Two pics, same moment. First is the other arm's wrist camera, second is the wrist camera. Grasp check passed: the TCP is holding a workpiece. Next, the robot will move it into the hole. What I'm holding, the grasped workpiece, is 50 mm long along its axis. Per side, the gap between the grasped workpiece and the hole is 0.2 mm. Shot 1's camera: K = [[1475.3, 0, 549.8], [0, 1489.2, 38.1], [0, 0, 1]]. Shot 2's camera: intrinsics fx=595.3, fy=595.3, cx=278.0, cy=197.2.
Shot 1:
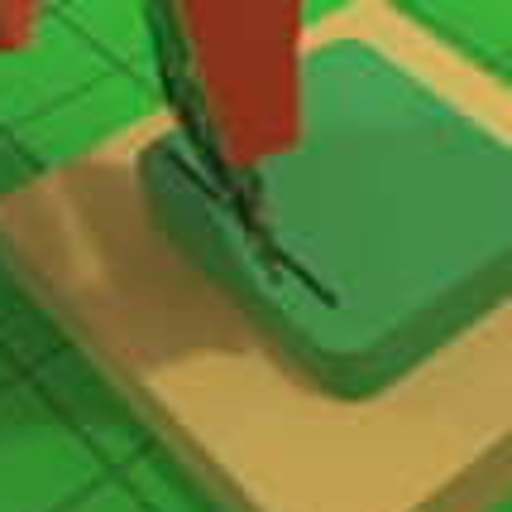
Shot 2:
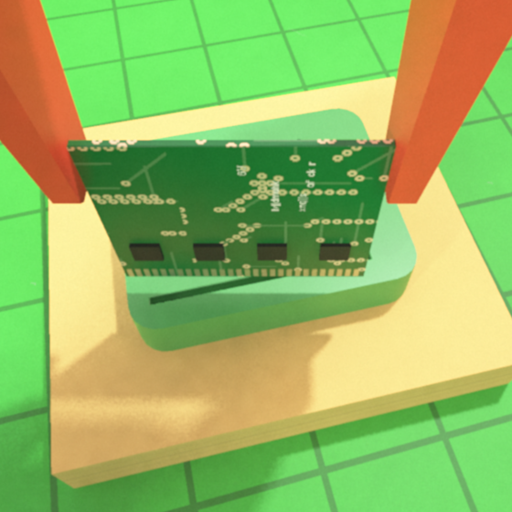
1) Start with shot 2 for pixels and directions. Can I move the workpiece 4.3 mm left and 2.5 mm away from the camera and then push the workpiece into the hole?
Not yet. That move goes the wrong way. Twist the workpiece 13 deg counterclockwise, as seen from its tail end. Shift the workpiece 4.3 mm right and 2.5 mm away from the camera. Then slide it straight in.
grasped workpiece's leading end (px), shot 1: (220, 191)
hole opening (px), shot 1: (246, 224)
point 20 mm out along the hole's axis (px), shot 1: (232, 152)
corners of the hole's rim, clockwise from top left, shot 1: (164, 156), (173, 151), (337, 300), (329, 306)
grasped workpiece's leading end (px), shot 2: (245, 273)
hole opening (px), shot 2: (262, 277)
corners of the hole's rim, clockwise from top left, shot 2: (151, 296), (367, 252), (369, 259), (151, 304)
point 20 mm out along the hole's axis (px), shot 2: (260, 237)
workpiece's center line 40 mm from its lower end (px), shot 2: (234, 175)
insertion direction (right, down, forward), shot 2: [0.00, 0.57, 0.82]
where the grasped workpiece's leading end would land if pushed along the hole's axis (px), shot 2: (246, 287)
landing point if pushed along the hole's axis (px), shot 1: (225, 217)
